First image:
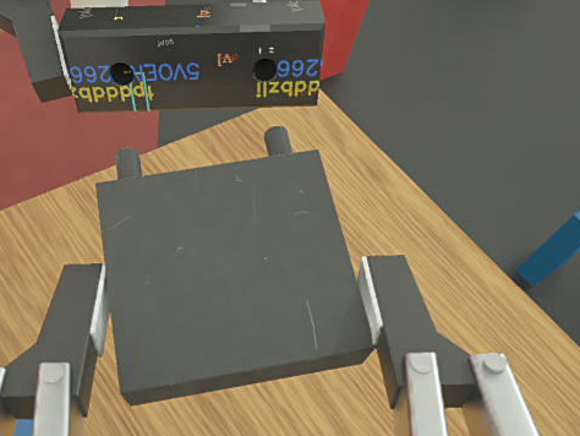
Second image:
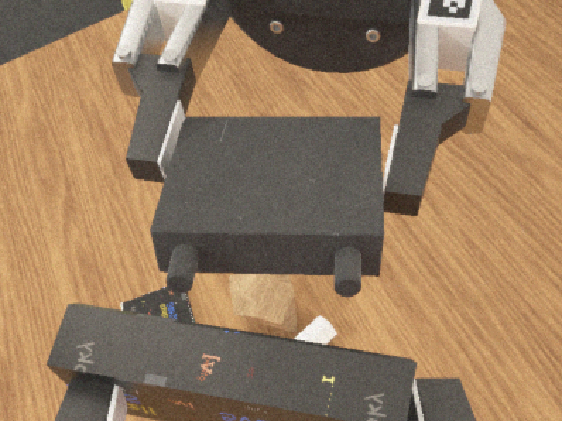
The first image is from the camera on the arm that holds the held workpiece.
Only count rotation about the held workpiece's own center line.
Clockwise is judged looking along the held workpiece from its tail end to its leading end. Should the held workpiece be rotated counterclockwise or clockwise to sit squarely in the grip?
Counterclockwise
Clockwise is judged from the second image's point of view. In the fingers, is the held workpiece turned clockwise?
No
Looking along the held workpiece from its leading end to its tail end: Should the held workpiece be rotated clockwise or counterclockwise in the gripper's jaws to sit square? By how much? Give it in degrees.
Clockwise, 1.5°
